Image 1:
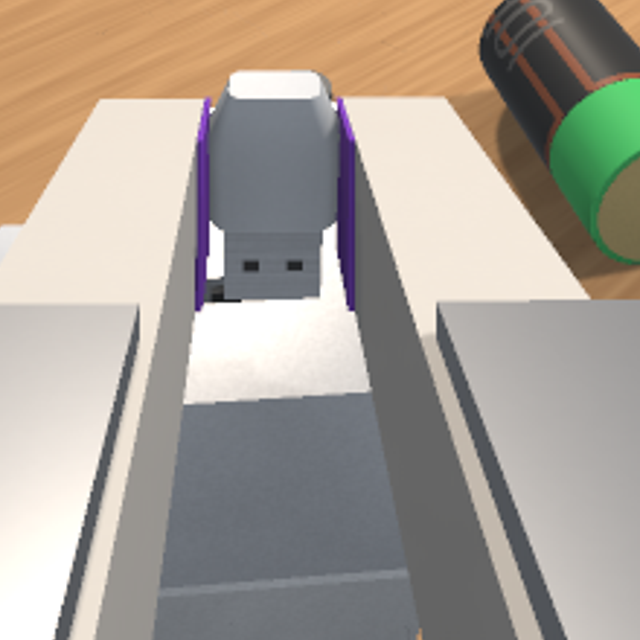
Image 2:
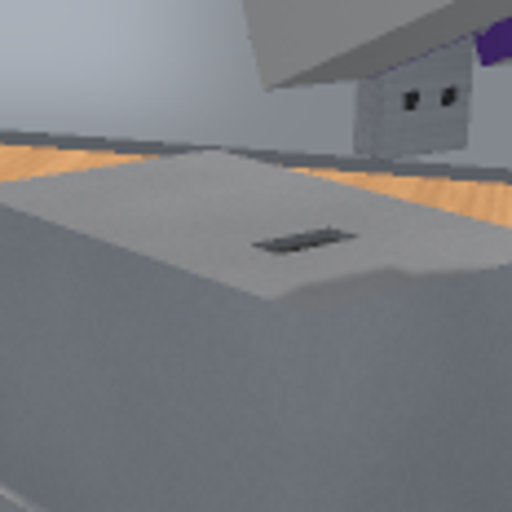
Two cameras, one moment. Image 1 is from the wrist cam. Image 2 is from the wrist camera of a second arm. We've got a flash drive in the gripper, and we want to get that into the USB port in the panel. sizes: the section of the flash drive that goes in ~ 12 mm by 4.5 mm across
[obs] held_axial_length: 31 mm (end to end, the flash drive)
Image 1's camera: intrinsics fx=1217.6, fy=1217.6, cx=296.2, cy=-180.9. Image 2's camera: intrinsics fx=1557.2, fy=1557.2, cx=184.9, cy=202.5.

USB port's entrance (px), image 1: (245,288)

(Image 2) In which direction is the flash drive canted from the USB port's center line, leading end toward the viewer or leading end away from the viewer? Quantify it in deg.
0.0 deg
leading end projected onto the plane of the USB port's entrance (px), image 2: (403,261)
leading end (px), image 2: (410,150)
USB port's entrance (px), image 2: (305,240)

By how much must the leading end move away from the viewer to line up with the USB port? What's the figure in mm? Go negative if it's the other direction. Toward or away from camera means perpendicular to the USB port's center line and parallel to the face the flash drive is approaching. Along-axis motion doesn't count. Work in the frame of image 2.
5.8

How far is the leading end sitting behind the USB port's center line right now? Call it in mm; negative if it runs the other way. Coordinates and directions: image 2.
-5.8
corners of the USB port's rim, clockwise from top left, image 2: (248,244), (329,227), (360,236), (279,254)

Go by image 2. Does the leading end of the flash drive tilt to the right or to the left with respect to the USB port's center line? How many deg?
0.0 deg
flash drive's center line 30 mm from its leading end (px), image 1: (274,90)
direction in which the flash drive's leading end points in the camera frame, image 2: [-0.03, 0.97, 0.24]

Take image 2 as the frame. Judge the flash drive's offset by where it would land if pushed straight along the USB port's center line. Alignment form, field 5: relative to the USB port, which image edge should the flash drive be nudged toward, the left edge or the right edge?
Left edge

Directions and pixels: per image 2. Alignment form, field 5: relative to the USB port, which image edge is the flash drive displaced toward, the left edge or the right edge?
Right edge

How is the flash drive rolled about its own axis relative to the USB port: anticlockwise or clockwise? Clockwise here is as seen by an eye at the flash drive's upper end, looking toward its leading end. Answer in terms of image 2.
clockwise
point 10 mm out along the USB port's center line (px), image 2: (309,148)
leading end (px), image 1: (271,286)
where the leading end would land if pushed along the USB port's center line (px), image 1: (270,354)
